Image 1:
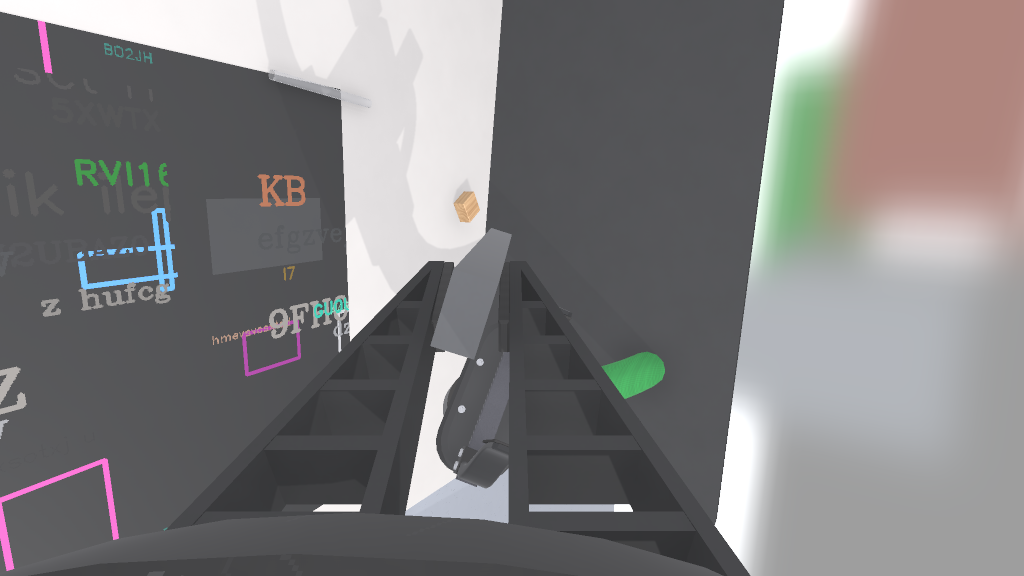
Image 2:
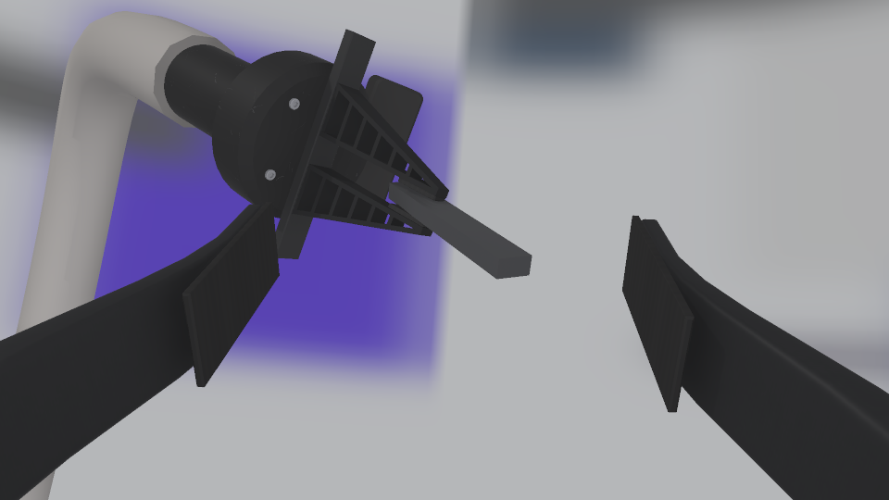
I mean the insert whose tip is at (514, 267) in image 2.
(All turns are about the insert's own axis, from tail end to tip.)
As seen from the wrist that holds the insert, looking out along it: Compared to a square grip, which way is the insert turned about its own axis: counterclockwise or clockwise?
Clockwise
